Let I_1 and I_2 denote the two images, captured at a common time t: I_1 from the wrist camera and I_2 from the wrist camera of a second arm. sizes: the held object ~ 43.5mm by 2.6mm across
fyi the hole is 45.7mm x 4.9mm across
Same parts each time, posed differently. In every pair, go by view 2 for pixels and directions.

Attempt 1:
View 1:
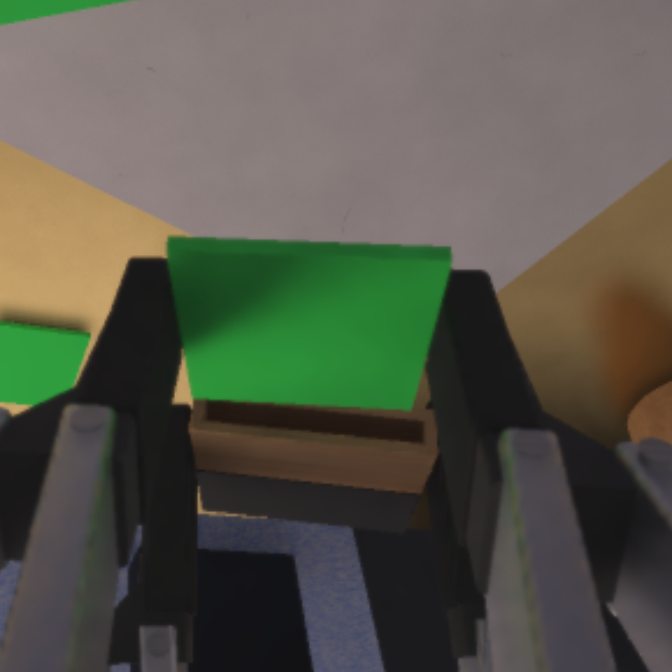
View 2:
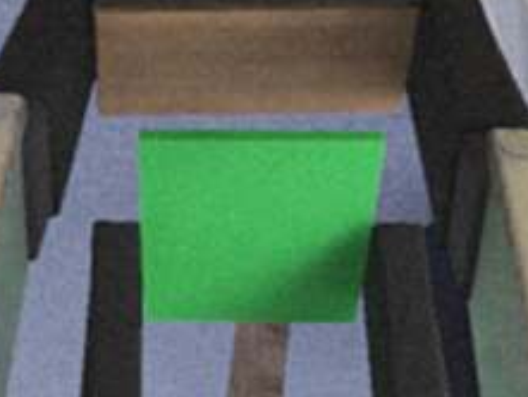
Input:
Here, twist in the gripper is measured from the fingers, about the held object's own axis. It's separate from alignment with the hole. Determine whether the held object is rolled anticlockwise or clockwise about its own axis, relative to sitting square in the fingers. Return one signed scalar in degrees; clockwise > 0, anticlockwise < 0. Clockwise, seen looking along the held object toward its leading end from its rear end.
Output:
0
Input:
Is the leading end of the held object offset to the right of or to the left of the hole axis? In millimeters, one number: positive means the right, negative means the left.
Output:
2.9
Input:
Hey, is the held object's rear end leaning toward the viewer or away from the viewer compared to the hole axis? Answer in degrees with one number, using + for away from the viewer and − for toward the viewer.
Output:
1
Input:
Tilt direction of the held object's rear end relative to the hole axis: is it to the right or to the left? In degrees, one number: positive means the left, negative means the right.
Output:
-1
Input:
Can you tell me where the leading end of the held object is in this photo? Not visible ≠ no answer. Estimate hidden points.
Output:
[260, 134]

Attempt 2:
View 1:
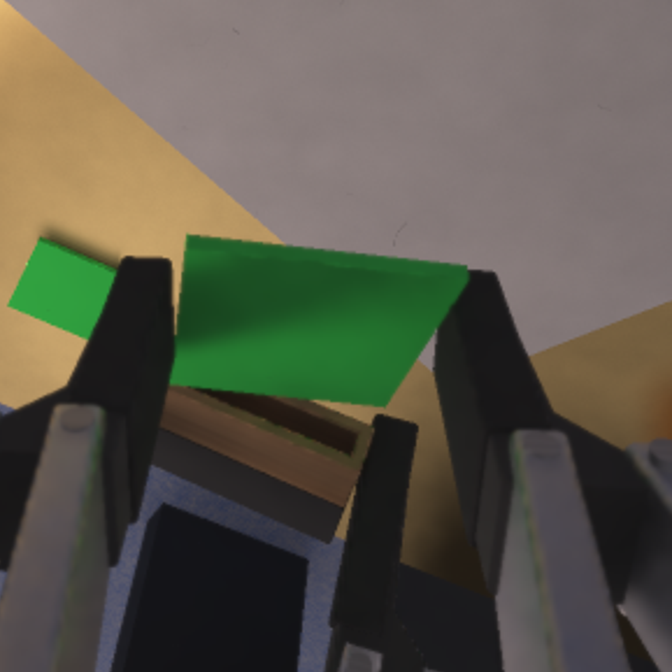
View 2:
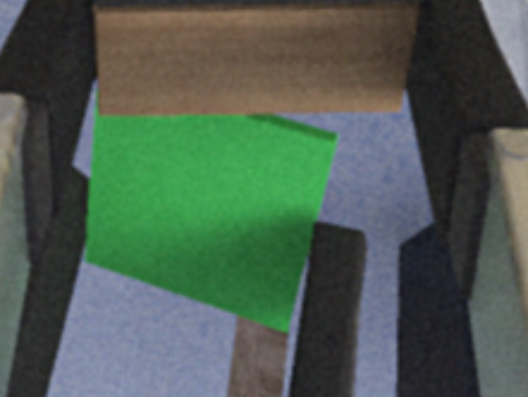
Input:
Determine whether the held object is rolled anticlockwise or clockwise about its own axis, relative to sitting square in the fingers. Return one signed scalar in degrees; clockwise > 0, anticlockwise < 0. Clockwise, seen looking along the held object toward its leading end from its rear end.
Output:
0
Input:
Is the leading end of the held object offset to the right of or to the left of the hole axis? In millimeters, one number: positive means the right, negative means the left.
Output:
-5.4
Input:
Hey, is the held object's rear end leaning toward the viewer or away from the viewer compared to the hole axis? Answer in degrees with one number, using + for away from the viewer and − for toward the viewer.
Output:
-1
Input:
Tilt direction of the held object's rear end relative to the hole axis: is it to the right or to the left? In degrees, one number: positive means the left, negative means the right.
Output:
4
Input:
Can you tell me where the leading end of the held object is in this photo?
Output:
[215, 101]

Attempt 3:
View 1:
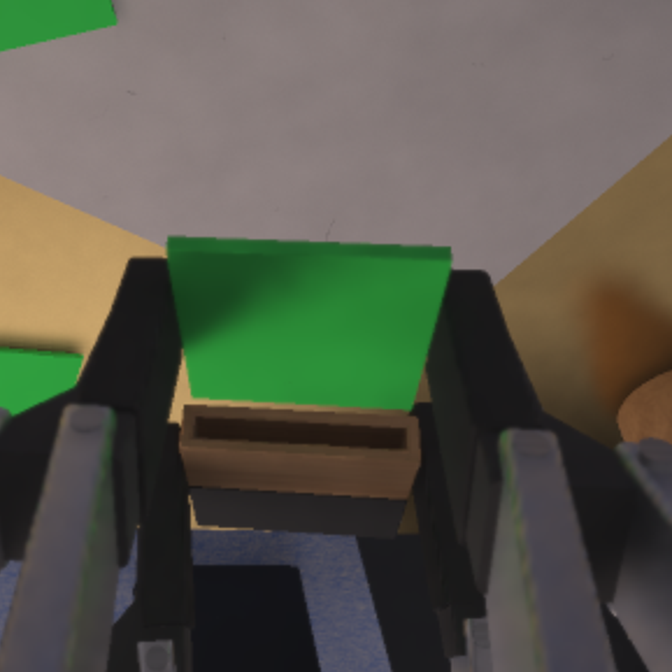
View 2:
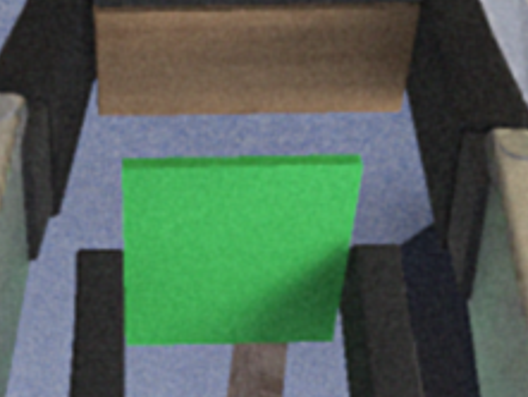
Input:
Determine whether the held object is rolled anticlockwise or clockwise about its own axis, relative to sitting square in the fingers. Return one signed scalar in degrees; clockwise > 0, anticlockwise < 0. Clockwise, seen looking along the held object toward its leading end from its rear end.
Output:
0
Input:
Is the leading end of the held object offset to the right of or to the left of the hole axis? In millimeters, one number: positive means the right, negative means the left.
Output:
0.0
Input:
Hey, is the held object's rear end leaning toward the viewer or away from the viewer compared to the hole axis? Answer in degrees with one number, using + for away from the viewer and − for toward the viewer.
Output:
0
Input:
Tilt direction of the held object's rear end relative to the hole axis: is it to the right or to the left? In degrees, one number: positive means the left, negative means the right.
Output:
0
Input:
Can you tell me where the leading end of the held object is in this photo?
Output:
[241, 161]

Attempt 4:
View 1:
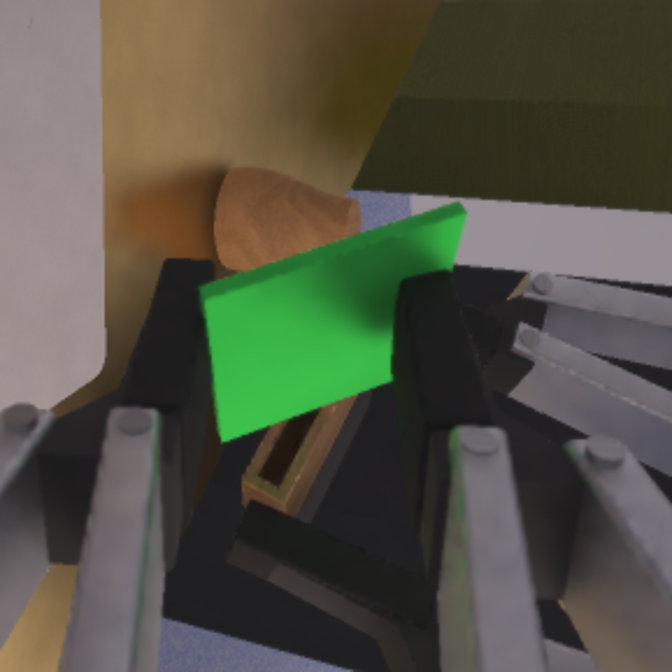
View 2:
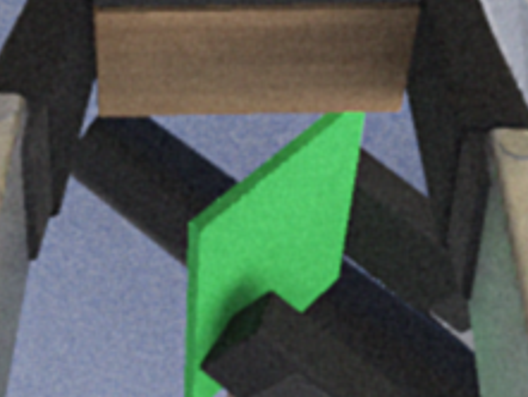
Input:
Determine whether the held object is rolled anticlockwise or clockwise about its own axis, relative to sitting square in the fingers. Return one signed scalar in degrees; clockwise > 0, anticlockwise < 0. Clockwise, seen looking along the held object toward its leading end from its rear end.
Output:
-24
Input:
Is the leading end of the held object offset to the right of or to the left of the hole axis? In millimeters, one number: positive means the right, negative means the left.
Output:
7.3
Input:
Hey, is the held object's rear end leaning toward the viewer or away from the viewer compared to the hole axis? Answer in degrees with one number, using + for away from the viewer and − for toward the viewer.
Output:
0
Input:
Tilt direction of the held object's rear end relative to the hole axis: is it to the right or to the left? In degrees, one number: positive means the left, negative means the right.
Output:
0
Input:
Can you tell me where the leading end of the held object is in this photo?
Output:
[284, 154]

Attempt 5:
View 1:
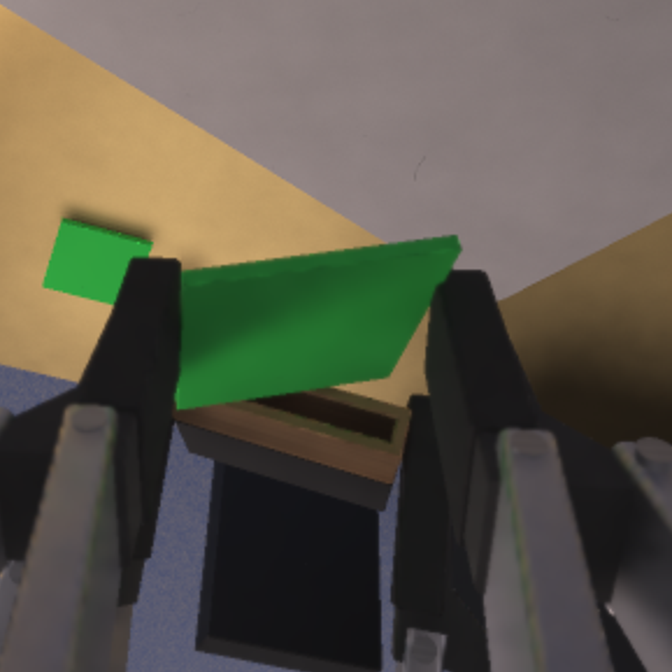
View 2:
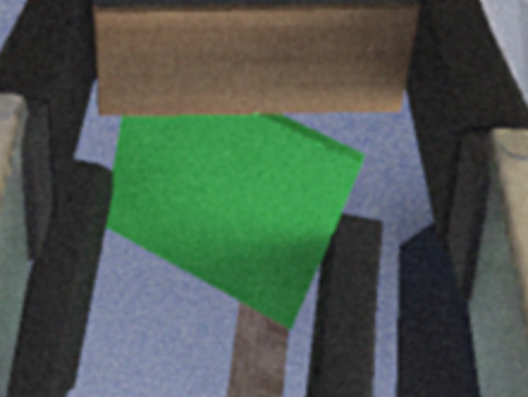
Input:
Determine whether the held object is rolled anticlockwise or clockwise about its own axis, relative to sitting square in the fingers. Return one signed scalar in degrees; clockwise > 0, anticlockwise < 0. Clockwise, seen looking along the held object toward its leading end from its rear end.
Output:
-14
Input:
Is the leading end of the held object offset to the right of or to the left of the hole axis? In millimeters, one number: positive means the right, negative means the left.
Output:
-0.2
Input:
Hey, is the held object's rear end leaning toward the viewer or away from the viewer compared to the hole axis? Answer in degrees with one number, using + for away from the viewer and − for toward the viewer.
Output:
4
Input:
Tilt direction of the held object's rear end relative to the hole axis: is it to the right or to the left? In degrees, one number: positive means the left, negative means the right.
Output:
8
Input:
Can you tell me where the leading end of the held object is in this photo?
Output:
[245, 102]

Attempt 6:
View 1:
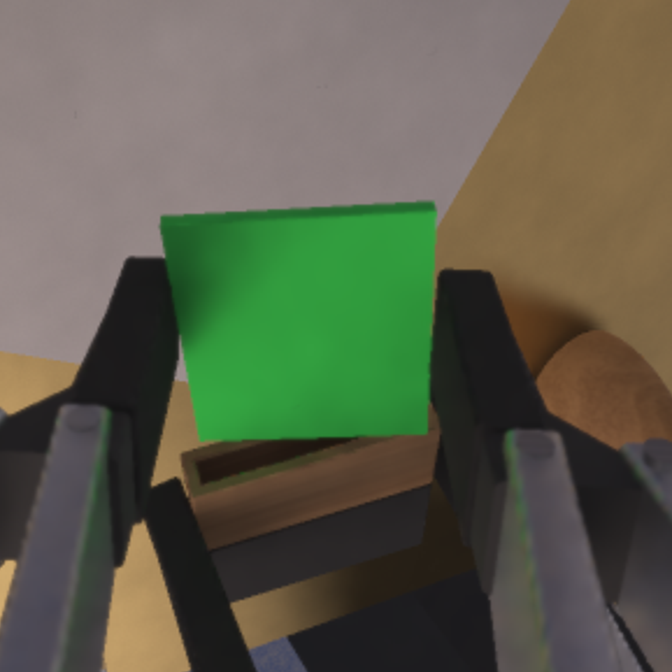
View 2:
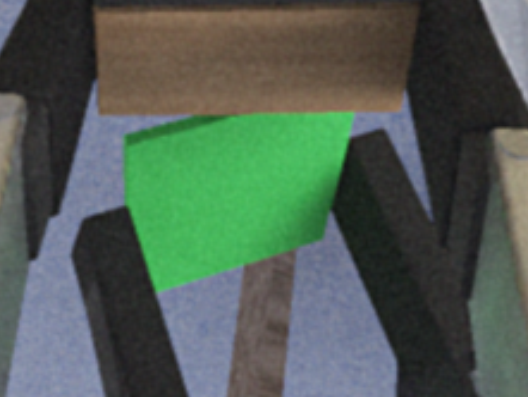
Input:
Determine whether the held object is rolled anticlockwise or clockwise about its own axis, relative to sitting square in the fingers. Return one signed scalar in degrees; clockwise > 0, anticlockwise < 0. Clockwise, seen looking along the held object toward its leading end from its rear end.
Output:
-3
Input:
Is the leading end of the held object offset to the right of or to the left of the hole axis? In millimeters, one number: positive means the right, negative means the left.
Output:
0.0
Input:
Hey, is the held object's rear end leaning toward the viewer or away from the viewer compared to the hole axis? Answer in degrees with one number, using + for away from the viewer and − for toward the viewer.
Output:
8
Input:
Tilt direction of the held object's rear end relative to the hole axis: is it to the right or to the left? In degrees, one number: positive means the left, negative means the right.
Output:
2
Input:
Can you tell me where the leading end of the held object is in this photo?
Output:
[245, 107]
